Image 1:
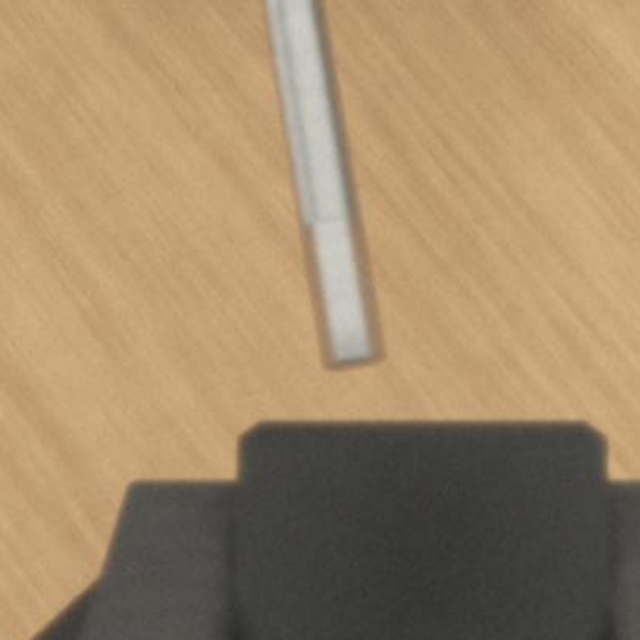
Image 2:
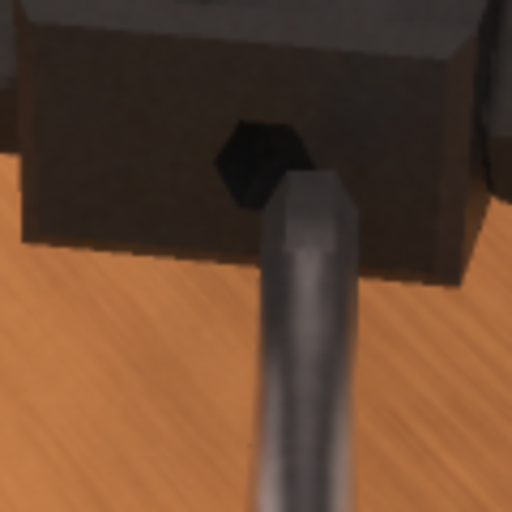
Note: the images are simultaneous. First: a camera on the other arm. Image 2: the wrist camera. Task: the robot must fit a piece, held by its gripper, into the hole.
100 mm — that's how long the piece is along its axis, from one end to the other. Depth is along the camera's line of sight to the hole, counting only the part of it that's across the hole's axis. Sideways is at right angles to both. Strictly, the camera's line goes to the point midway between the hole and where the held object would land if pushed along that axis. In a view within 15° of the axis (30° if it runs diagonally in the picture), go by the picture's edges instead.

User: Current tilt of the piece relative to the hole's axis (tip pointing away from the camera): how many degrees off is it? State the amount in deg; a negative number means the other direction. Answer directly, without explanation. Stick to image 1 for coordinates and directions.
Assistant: 2
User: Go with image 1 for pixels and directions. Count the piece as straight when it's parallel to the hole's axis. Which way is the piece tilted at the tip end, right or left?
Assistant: Right
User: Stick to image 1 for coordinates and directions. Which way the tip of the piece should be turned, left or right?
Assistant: It should be turned to the left.
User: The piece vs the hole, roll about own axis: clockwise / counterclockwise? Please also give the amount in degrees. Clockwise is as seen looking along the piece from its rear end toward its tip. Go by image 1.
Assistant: 0°
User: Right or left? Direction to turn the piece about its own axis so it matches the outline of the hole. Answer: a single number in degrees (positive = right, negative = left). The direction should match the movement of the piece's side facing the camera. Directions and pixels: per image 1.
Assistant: 0
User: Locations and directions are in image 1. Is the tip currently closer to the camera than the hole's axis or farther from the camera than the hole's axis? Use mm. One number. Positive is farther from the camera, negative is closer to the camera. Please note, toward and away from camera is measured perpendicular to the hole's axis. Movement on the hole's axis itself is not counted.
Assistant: -0.1
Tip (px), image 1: [355, 366]
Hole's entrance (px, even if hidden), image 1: [400, 430]
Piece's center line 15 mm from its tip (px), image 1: [319, 157]
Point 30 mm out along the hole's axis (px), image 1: [401, 17]
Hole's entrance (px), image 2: [265, 167]
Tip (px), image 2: [310, 207]
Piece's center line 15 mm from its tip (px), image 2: [306, 343]
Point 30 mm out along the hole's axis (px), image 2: [121, 464]
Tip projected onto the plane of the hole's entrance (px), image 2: [327, 169]
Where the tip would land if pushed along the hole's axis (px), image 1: [354, 429]
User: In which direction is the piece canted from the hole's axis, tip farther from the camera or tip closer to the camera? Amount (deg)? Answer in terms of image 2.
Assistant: 6° farther
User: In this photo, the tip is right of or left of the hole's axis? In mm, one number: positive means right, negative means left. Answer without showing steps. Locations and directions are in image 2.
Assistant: 2.8
